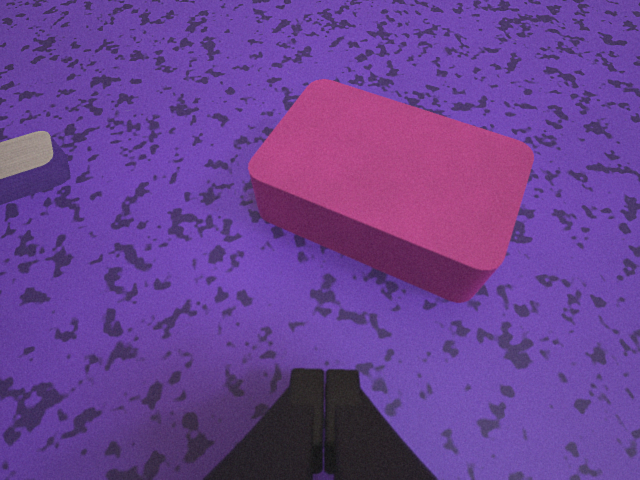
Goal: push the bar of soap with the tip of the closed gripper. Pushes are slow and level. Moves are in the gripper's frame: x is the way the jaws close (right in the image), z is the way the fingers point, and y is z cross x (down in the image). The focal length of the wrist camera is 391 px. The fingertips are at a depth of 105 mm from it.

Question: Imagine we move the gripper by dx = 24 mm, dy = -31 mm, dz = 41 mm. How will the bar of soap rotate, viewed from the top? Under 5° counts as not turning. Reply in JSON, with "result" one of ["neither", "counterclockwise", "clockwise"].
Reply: {"result": "counterclockwise"}

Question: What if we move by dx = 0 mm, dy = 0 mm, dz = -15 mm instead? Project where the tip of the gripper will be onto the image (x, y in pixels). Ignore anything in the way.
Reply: (324, 427)
